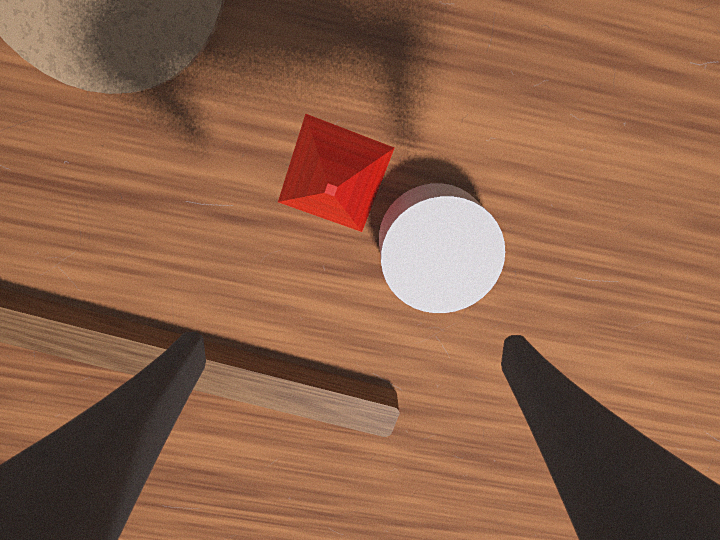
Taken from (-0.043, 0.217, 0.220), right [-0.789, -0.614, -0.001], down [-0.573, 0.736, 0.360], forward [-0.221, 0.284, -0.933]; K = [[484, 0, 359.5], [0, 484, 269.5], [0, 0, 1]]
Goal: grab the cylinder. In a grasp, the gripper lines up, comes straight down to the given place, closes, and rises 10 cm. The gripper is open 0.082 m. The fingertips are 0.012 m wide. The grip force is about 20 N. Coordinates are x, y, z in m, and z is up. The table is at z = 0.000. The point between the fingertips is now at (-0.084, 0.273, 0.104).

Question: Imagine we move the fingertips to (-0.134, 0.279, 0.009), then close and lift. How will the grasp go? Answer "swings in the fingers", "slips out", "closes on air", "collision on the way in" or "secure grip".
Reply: closes on air

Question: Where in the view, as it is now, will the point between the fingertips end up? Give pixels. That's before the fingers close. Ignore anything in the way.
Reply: (429, 314)

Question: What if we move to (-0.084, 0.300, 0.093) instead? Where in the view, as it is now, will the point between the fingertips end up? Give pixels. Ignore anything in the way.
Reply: (300, 393)

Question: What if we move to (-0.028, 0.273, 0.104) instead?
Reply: (176, 231)

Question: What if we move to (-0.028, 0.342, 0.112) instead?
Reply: (34, 430)

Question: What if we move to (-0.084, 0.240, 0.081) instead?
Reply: (420, 238)

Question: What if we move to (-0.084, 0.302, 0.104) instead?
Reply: (293, 419)

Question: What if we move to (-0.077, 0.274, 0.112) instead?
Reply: (326, 356)

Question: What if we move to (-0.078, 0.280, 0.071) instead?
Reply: (325, 306)
